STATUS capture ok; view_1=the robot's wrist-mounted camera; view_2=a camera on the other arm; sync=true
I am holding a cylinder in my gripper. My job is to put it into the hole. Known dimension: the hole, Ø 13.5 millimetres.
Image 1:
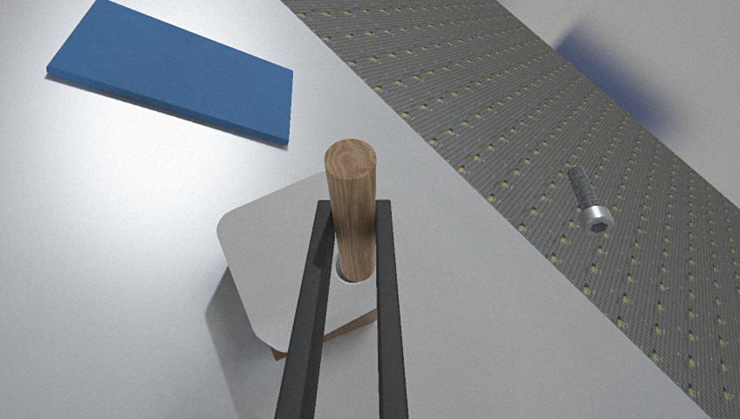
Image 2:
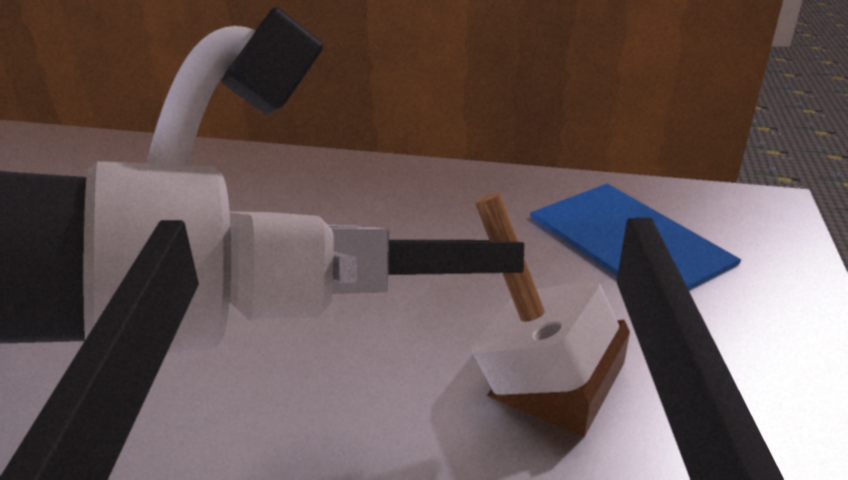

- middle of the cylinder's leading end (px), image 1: (357, 265)
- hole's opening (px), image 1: (352, 265)
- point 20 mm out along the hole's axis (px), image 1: (350, 246)
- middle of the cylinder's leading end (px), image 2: (532, 315)
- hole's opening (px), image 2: (546, 330)
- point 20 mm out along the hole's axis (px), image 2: (529, 295)
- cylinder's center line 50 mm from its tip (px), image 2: (495, 218)
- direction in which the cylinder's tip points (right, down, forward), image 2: [0.37, 0.91, 0.21]
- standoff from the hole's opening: 11.8 mm
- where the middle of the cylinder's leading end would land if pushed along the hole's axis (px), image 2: (542, 336)
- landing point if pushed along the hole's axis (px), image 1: (358, 275)
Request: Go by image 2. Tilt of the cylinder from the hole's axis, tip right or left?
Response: left
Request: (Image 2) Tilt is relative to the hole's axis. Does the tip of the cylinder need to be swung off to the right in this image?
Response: Yes.
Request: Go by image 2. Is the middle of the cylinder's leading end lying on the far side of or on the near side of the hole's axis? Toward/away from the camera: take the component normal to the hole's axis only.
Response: near side
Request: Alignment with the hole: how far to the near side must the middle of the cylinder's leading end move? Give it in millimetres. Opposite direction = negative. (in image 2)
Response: -3.8
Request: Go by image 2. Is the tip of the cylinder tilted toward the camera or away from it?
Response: toward
